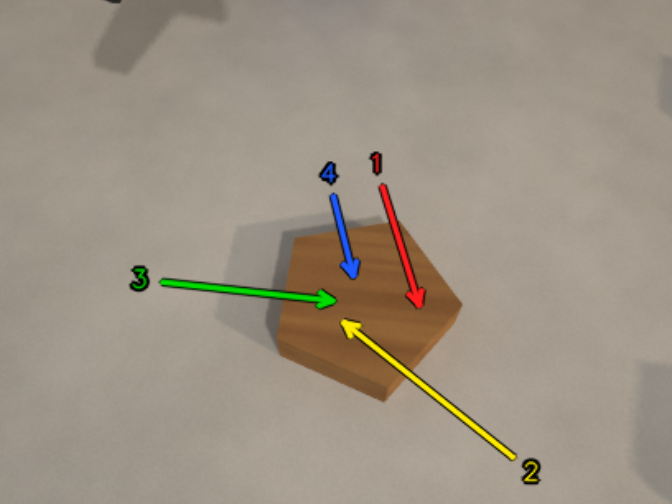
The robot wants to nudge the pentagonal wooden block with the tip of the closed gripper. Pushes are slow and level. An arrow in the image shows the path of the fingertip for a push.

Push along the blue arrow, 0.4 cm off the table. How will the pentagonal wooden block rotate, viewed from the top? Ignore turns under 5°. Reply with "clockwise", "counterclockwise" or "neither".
neither
